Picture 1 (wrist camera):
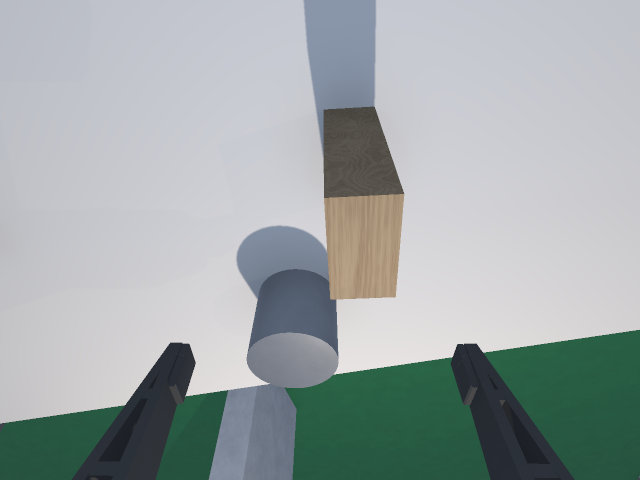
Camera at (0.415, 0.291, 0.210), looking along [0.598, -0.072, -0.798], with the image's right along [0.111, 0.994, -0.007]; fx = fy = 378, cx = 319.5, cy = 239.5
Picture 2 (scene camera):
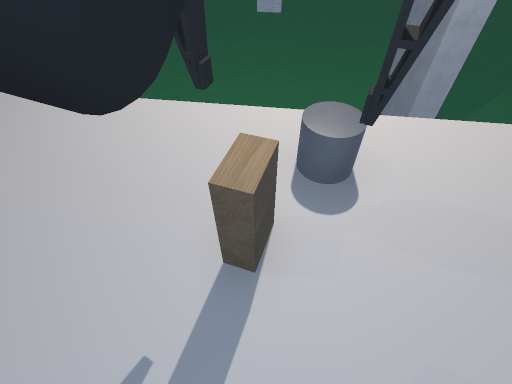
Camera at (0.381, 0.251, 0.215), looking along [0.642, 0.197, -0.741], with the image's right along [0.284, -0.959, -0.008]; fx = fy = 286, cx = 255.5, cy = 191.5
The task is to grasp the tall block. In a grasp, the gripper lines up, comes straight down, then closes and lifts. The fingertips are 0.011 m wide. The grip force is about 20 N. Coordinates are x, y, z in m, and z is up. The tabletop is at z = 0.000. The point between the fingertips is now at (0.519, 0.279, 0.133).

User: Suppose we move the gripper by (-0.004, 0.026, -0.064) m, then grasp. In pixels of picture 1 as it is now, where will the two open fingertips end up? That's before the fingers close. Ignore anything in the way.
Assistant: (284, 225) and (474, 225)

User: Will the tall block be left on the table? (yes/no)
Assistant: no

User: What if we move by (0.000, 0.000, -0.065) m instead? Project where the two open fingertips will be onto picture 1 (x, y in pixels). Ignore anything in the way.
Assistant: (231, 236) and (415, 236)

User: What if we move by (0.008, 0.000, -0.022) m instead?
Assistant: (215, 317) and (435, 317)
